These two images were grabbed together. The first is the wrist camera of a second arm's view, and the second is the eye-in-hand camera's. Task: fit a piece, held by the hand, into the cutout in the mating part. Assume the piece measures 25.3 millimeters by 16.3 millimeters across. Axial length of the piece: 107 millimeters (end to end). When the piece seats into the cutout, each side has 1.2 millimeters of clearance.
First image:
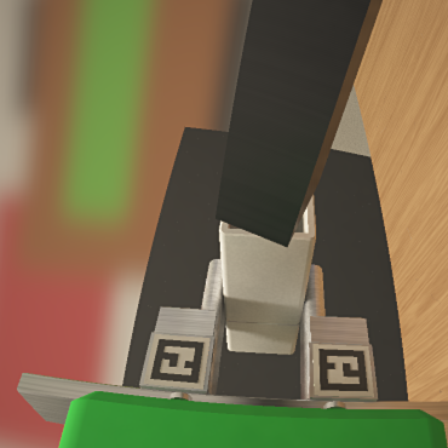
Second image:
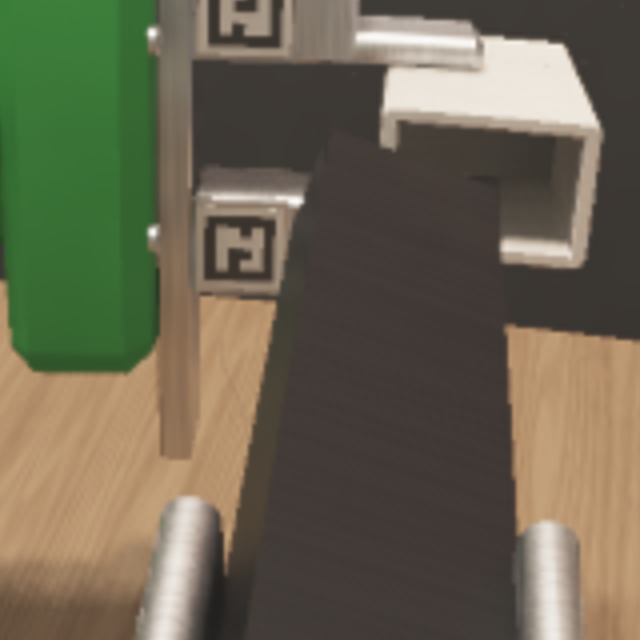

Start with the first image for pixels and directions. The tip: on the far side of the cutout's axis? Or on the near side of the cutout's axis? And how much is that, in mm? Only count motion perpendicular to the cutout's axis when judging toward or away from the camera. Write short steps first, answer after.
The first image: tip at [271, 199], cutout at [270, 193]
The second image: tip at [394, 204], cutout at [486, 189]
Let g be the gap along the axis, d the offset away from the first image's camera, and s the offset to the right in the first image
s ≈ 0.4 mm
In the first image it looks -1.2 mm out along the axis: 0.78 g + 0.63 d = -1.2
In the second image it looks -13.4 mm across the axis (right is positive): 0.98 d - 0.21 s = -13.4
Solving: g = 9.4 mm, d = -13.6 mm
So: 13.6 mm to the near side
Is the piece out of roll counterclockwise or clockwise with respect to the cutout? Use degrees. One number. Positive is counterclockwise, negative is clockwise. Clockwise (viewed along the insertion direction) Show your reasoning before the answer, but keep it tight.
Across its tip, its midline runs from [238, 186] to [304, 212]
Matched to the cutout, that would run from [236, 193] to [305, 205]
So it's rolled about 18° clockwise
So: -18
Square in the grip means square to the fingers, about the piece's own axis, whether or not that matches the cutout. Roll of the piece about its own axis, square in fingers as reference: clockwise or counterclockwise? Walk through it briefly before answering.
Across its tip, its midline runs from [238, 186] to [304, 212]
Square in the fingers, that would run from [236, 193] to [305, 205]
So it's rolled about 18° clockwise
So: Clockwise
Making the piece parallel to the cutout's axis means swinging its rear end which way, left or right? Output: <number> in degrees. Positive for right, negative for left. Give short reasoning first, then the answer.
Tip at [271, 199]
30 mm back along its center line: [303, 80]
If it were straight, that would be at [278, 76]
The difference has a component of 25.0 px right
At about 5.44 px/mm, that's 25.0 / 5.44 = 4.6 mm
Its rear end leans asin(4.6 / 30) = 9° that way, so its tip points left
So: -9
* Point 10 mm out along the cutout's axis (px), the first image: [271, 163]
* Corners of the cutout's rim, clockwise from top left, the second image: [398, 123], [584, 139], [570, 254], [390, 239]
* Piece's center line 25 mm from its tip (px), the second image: [387, 293]
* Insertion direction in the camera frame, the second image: [0.04, -0.57, 0.82]
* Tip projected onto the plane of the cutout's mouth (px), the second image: [395, 184]
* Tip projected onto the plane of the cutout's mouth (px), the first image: [269, 228]
